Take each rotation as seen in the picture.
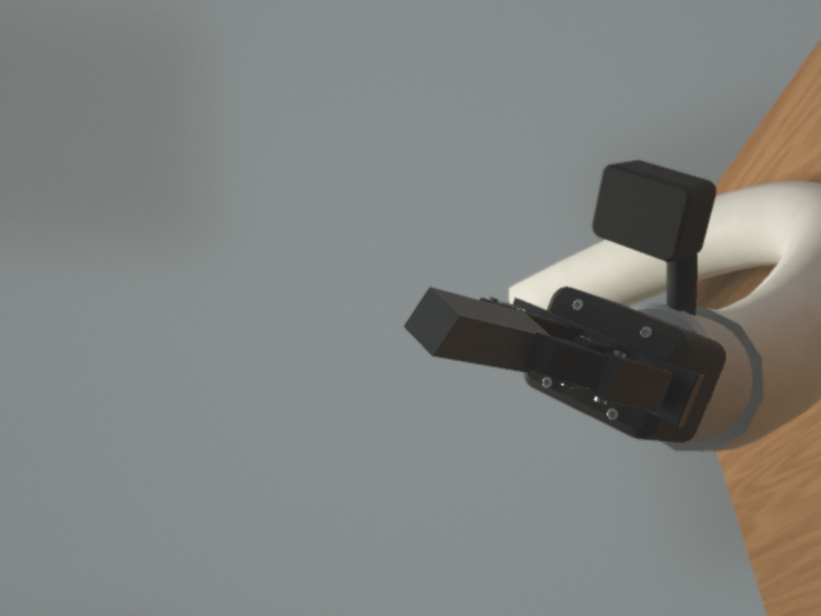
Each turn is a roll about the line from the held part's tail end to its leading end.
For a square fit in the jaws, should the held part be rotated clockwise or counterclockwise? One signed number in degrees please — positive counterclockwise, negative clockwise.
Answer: 16.1
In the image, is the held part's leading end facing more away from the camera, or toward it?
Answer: toward
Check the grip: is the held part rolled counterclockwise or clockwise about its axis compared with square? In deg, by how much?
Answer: clockwise, 16.1 deg
